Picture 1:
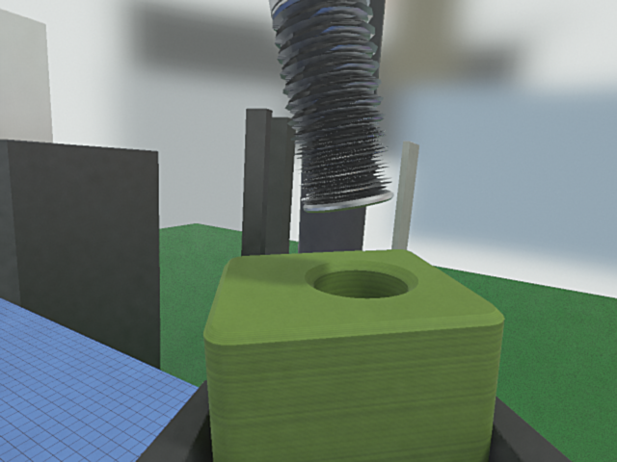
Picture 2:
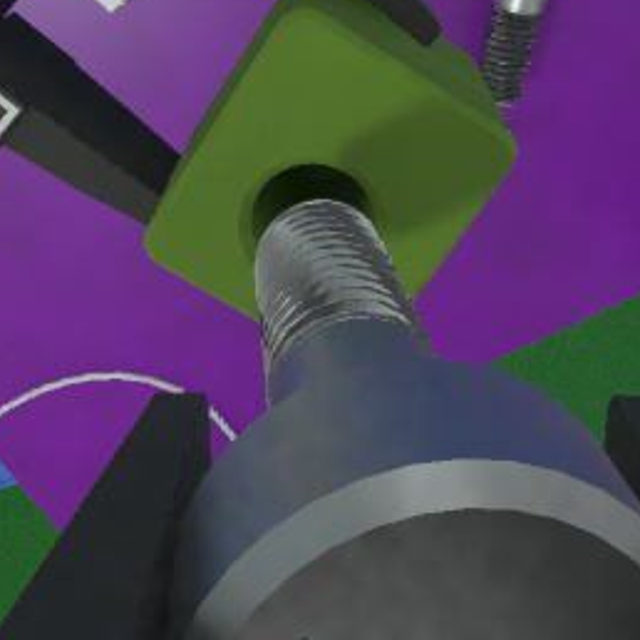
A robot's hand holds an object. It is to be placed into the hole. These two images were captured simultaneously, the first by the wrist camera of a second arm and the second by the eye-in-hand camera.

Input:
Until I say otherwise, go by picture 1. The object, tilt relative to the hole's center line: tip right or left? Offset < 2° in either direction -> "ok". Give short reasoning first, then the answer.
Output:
Tip at (348, 204)
30 mm back along its center line: (326, 56)
If it were straight, that would be at (350, 51)
The difference has a component of 23.7 px left
At about 5.09 px/mm, that's 23.7 / 5.09 = 4.7 mm
Its tail end leans asin(4.7 / 30) = 9° that way, so its tip points right
Final answer: right
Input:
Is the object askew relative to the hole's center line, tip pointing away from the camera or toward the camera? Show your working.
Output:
If it were straight, the object would be seen about 82° from end-on
It's seen about 84° from end-on
Its tail end leans 84 - 82 = 2° away from the camera, so its tip points toward the camera
Final answer: toward
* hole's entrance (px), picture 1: (360, 276)
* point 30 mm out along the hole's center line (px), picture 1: (363, 137)
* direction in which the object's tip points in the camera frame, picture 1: [0.16, 0.97, 0.16]
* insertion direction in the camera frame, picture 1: [0.01, 0.98, 0.21]
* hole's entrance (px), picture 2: (312, 226)
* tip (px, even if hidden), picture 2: (319, 259)
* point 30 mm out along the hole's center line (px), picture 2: (304, 323)
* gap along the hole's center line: 16.2 mm
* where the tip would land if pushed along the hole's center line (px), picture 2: (322, 213)
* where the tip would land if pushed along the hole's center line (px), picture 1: (347, 277)
